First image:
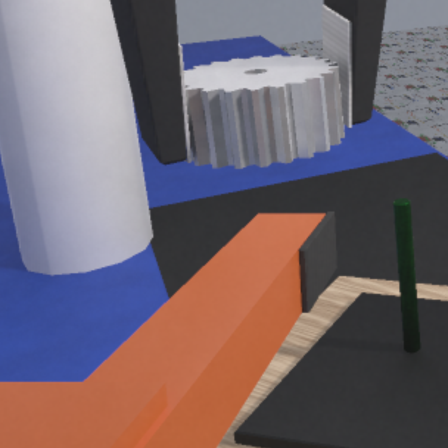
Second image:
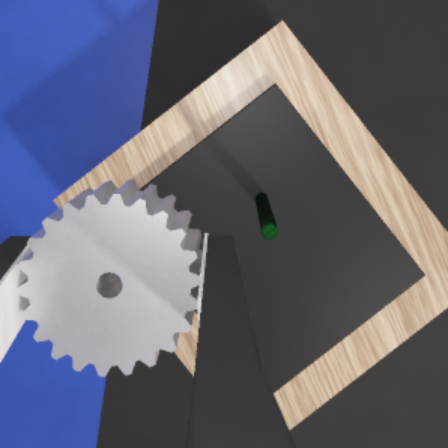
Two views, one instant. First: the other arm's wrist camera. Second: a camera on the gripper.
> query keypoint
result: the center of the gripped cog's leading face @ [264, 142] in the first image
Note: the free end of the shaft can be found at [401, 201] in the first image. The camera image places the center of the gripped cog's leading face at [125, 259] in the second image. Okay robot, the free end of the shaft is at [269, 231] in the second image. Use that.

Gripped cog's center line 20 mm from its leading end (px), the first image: [256, 76]
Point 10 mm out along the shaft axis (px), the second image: [271, 239]
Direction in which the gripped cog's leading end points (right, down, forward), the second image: [-0.01, -0.03, 1.00]
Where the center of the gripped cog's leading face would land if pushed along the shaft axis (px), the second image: [141, 232]
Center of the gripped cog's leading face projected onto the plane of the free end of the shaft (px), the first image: [275, 236]

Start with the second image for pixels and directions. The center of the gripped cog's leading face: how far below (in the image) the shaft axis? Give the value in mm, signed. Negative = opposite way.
0.1

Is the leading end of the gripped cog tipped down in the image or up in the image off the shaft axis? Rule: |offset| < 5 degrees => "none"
none
